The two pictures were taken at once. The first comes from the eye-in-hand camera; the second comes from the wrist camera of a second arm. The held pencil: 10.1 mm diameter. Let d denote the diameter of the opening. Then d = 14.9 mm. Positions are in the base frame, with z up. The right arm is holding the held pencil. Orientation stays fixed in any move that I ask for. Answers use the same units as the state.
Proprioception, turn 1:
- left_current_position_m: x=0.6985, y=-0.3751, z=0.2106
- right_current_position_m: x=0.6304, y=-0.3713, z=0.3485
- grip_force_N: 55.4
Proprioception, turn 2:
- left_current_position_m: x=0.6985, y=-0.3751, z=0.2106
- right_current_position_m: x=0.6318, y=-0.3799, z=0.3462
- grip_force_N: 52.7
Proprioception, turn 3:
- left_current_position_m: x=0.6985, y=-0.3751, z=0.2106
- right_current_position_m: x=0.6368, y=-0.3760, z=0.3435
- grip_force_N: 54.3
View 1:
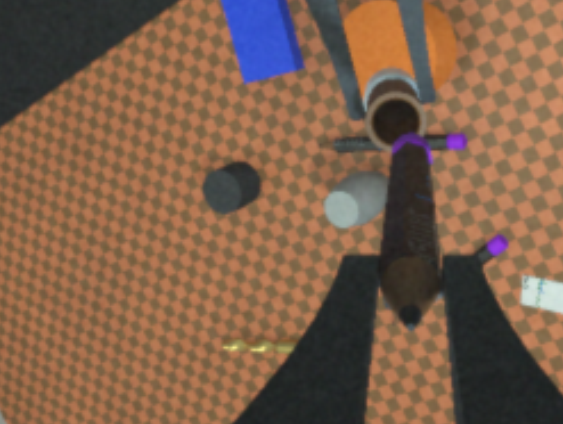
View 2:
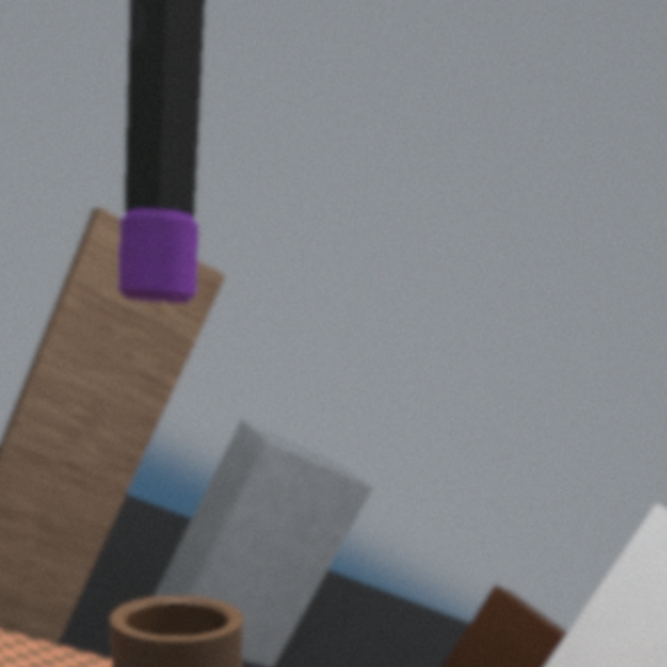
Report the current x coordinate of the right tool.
0.6368 m
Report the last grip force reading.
54.3 N
